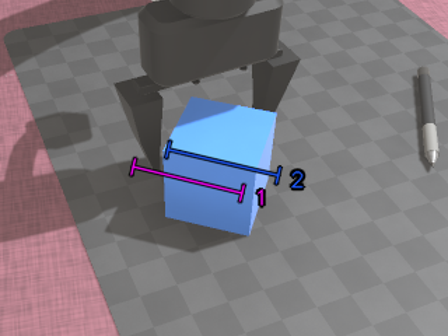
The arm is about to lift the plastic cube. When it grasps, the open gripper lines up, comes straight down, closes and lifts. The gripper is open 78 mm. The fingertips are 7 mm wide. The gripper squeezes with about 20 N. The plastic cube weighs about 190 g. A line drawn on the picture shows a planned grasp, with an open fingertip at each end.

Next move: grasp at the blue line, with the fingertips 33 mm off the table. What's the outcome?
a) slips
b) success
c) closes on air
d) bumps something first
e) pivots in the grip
b
